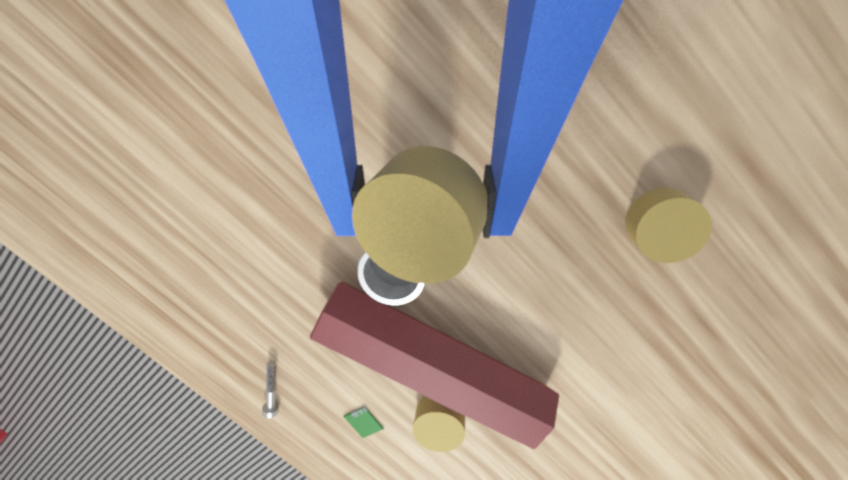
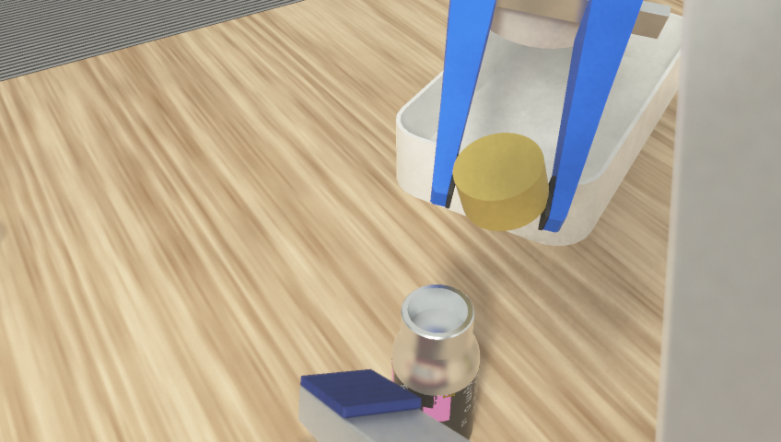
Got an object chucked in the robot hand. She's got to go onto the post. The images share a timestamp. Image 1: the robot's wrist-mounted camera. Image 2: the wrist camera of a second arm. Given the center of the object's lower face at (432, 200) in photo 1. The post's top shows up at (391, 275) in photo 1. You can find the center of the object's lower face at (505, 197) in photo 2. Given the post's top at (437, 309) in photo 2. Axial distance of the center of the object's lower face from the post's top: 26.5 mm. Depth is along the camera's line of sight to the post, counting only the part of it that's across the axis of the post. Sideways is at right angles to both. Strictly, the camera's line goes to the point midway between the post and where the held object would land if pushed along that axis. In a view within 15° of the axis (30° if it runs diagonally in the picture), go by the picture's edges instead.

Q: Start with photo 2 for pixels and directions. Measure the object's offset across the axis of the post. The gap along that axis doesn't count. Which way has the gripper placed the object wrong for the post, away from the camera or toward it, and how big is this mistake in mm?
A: Away from the camera, 37.9 mm.
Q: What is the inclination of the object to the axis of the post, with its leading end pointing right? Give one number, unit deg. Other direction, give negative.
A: +14
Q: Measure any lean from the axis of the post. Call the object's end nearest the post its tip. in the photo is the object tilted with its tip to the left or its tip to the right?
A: right
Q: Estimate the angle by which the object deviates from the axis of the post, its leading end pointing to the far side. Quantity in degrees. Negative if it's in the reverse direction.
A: +11
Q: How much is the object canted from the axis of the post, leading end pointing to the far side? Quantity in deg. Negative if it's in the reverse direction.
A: +11
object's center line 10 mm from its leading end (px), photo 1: (420, 217)
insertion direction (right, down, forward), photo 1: [0.12, -0.38, 0.92]
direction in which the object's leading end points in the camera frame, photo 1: [0.33, -0.54, 0.77]
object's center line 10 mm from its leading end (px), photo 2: (501, 180)
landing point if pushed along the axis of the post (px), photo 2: (499, 246)
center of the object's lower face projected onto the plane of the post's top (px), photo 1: (440, 178)
